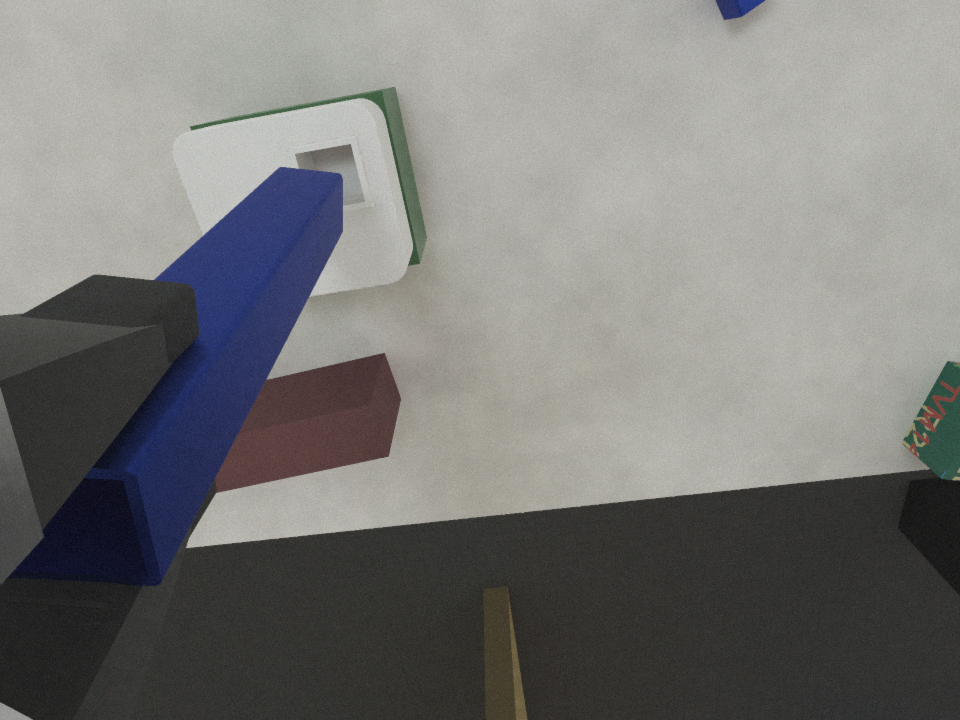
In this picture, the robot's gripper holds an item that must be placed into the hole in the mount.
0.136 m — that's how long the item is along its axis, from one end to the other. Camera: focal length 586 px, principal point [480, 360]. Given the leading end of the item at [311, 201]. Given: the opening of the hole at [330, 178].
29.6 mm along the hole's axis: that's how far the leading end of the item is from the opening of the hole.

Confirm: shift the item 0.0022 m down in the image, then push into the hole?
No. That move goes the wrong way. Tilt the item's back end 4° up in the image, pivoting on its tip. Roll it 16° counterclockwise, as seen from its back end. Shift the item 0.0022 m up in the image. Then slide it straight in.

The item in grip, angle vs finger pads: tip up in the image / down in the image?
up

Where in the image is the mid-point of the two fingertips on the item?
[160, 394]

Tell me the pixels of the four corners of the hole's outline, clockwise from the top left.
[294, 153], [350, 143], [365, 201], [311, 211]

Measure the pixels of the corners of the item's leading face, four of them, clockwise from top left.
[276, 166], [342, 173], [342, 235], [280, 228]

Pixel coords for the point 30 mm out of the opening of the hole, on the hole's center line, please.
[310, 195]

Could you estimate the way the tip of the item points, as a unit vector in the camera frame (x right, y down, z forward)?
[-0.03, -0.52, 0.85]

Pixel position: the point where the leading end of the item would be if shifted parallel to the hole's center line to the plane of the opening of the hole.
[331, 184]

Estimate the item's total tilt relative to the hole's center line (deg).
4
